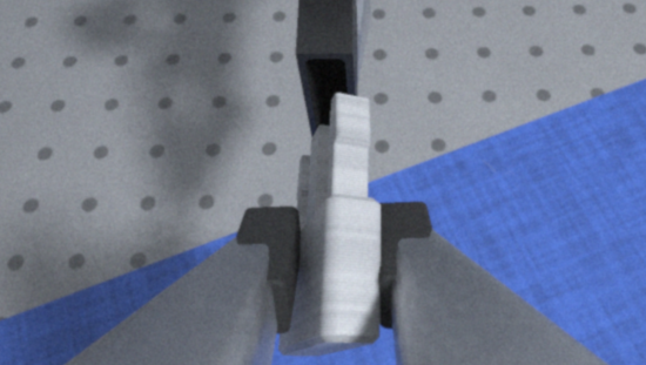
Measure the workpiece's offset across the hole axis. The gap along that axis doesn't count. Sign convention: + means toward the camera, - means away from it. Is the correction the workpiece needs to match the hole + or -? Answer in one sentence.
The correction is -.

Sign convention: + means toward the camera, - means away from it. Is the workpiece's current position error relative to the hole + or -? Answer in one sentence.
The error is +.

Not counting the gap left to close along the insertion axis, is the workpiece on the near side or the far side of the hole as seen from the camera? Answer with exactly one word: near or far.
near

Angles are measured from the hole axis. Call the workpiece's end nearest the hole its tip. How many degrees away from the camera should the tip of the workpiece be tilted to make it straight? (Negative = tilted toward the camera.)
5°

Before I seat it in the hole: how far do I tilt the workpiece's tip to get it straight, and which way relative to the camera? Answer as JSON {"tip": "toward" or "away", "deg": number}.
{"tip": "away", "deg": 5}

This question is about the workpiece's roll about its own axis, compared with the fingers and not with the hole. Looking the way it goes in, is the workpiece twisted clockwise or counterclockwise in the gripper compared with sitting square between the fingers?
It's twisted clockwise in the gripper.

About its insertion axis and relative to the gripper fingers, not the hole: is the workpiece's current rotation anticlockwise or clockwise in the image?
clockwise

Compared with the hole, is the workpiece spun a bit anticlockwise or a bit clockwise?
clockwise

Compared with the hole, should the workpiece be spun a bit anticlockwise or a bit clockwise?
anticlockwise
